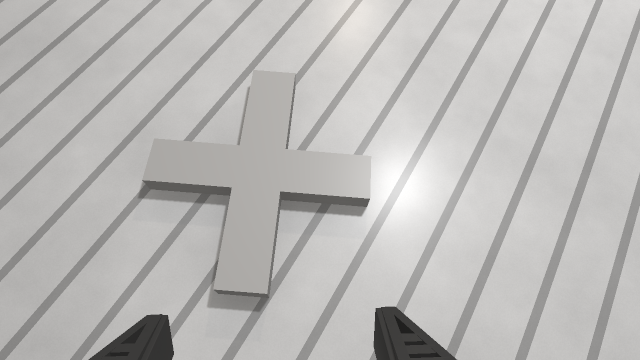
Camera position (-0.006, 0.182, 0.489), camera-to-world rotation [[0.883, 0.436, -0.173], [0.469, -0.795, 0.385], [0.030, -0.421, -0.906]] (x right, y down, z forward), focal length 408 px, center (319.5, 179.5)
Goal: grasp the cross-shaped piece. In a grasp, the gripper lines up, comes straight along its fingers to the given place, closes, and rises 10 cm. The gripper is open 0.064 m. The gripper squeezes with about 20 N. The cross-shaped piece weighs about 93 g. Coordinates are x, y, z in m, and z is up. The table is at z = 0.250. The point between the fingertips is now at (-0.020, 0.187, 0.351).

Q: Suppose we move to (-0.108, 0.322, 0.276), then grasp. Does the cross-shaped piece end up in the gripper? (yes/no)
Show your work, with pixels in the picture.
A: Open fingertips: (222, 79) and (321, 78)
Their height above the table: 0.026 m
Way in: clear.
Between the pads: nothing. They close 0.009 m short of it.
Answer: no

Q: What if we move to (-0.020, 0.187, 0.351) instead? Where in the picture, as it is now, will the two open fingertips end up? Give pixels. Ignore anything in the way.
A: (171, 335) and (373, 328)

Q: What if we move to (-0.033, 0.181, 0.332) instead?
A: (148, 335) and (327, 329)

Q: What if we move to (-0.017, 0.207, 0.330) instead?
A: (228, 293) and (395, 288)

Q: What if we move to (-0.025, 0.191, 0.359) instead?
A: (157, 313) and (368, 306)

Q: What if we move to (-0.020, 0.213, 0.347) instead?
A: (221, 264) and (403, 258)
